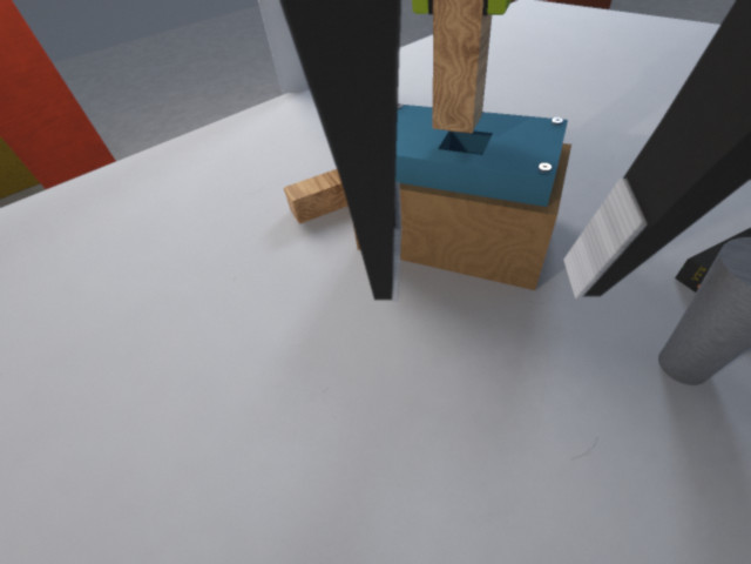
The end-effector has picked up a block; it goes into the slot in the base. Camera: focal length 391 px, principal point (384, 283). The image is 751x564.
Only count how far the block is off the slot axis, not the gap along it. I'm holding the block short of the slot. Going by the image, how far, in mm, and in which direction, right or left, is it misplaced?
5 mm, left

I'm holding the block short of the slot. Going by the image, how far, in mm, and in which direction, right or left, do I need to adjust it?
5 mm, right
